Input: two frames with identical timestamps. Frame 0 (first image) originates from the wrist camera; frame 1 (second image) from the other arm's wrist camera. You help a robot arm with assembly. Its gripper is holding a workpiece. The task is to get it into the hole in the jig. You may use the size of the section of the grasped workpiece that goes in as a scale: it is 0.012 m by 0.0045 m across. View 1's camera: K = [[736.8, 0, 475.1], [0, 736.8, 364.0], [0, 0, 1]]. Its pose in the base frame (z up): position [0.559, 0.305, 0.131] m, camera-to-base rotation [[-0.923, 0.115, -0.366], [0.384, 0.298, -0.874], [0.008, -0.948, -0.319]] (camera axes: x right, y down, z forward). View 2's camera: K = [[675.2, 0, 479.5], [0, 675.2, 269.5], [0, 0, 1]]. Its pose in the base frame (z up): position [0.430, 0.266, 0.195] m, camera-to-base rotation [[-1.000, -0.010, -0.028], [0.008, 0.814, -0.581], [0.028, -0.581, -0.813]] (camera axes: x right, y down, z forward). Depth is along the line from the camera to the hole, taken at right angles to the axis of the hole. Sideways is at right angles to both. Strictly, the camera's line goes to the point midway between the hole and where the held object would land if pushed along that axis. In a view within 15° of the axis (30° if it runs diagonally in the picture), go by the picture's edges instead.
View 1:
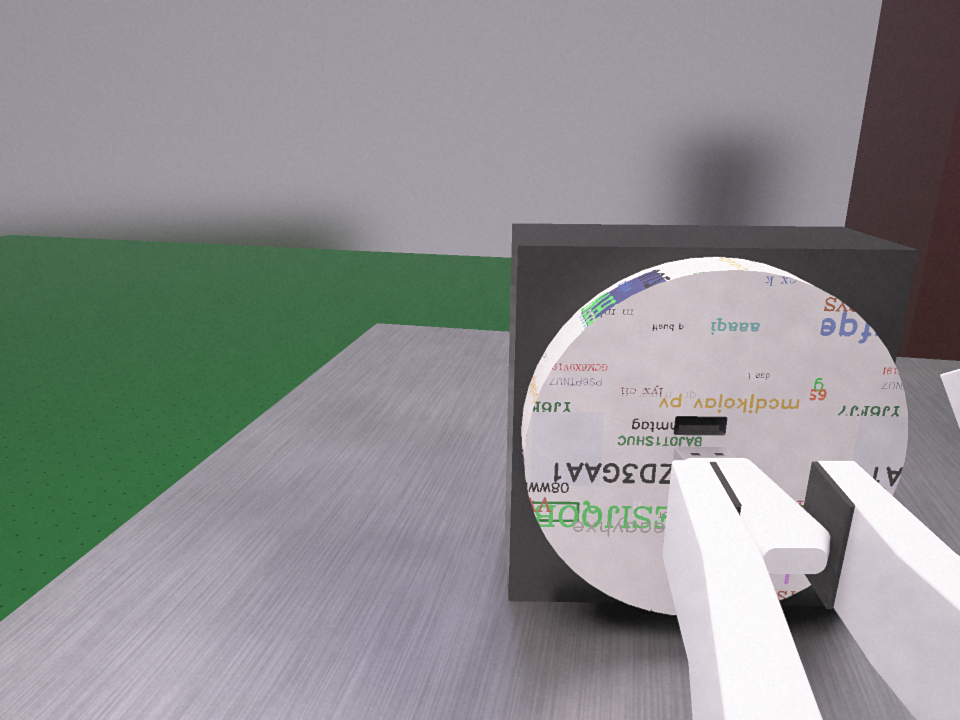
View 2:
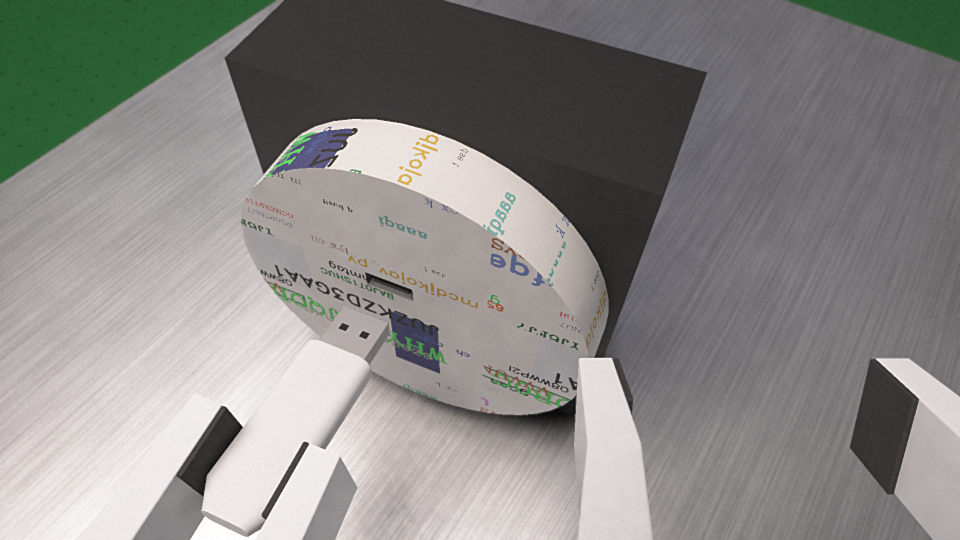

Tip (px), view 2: (367, 319)
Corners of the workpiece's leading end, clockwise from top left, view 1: (673, 446), (726, 446), (725, 465), (672, 465)
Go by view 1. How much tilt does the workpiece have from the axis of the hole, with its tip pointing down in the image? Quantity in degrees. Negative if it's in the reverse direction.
7.5
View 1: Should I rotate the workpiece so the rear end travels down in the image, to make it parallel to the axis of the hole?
Yes
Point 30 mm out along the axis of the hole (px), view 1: (741, 485)
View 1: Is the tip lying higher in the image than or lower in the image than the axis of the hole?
Lower
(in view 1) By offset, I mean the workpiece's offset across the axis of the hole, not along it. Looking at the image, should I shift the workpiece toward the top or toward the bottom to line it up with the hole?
Shift it toward the top of the image.
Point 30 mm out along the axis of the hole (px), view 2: (324, 393)
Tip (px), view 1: (699, 455)
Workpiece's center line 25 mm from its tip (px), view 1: (735, 495)
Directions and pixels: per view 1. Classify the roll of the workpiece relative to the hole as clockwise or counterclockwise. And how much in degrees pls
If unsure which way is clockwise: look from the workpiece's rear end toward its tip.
0.8° counterclockwise
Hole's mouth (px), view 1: (700, 425)
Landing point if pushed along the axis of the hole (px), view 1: (690, 441)
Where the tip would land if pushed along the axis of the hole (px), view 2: (383, 293)
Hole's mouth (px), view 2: (389, 286)
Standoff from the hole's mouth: 8.1 mm
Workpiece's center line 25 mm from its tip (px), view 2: (308, 403)
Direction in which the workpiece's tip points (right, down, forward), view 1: [0.01, -0.19, 0.98]
